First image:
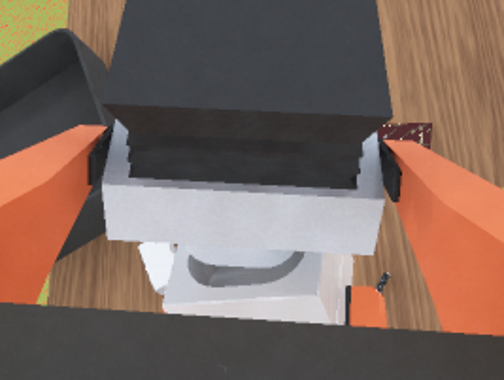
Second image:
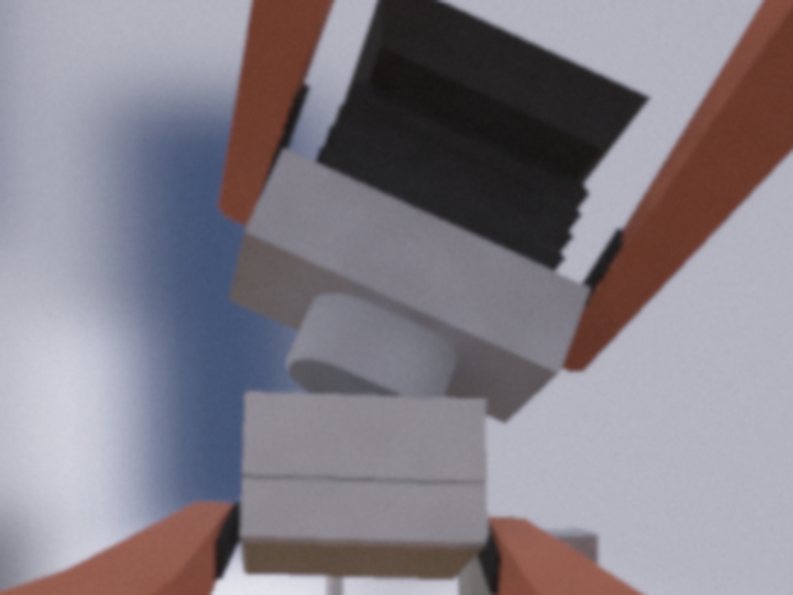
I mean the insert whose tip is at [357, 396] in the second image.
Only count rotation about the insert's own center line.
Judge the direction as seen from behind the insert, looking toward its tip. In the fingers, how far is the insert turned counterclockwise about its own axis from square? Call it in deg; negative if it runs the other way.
0
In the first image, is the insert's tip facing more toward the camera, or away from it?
away
